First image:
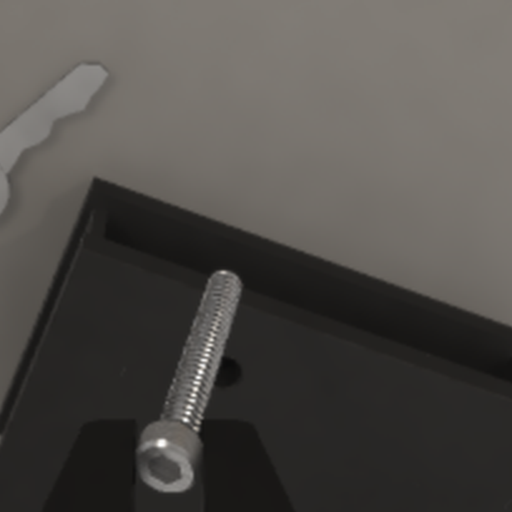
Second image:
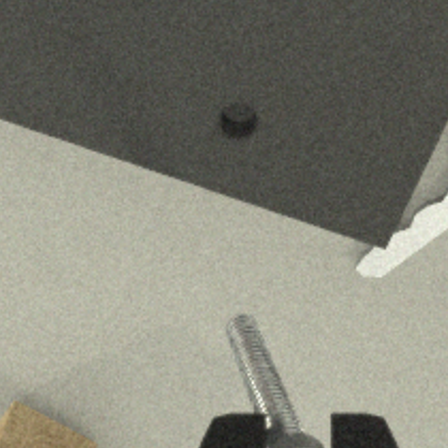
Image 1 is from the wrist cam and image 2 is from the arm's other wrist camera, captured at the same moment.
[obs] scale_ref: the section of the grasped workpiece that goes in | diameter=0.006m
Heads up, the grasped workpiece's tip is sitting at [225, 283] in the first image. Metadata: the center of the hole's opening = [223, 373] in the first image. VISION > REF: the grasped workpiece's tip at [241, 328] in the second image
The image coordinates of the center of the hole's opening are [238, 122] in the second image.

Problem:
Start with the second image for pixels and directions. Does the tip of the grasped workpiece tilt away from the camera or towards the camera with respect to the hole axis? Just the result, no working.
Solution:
away

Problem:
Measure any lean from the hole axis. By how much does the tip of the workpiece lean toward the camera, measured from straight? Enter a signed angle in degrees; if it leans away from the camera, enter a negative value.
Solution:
-9.0°

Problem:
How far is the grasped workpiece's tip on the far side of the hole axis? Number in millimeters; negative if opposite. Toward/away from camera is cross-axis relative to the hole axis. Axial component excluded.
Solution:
30.4

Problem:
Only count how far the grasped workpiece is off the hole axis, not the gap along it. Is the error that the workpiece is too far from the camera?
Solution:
Yes

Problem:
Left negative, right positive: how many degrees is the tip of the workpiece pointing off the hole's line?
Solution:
-13.4°

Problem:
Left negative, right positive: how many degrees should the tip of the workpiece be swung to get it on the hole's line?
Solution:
13.4°
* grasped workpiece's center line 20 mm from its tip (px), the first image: [200, 360]
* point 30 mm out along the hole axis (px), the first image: [232, 476]
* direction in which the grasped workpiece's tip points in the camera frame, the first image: [0.25, -0.37, 0.89]
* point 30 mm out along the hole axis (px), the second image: [228, 208]
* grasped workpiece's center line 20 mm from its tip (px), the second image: [266, 391]
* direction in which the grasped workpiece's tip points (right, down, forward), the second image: [-0.25, -0.21, 0.95]
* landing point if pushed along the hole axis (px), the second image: [246, 265]
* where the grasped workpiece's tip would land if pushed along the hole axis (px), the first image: [220, 233]

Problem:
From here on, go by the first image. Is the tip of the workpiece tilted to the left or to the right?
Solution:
The tip is tilted to the right.
